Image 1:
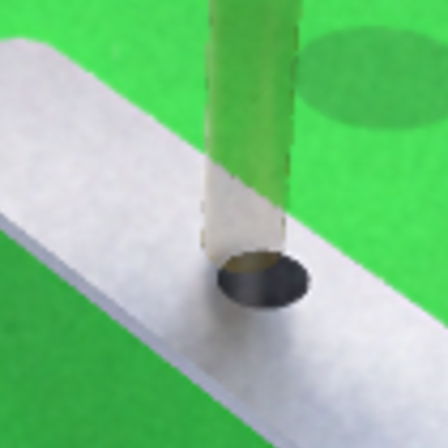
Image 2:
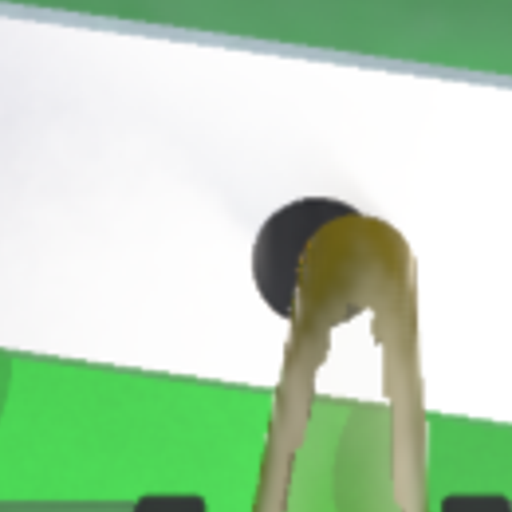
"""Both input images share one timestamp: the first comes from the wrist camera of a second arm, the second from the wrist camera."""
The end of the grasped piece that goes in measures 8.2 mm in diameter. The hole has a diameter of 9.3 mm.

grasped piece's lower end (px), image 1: (242, 250)
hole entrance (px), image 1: (263, 279)
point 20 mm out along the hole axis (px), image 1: (273, 109)
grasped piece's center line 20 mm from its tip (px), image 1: (251, 77)
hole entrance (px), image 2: (317, 262)
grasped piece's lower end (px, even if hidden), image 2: (359, 271)
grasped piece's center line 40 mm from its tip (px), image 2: (344, 465)
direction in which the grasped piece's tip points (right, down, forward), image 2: [0.00, -0.03, 1.00]
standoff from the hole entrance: 2.1 mm
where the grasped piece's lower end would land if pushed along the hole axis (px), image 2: (359, 264)
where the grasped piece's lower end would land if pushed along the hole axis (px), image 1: (241, 266)
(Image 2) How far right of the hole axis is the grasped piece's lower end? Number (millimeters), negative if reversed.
2.9
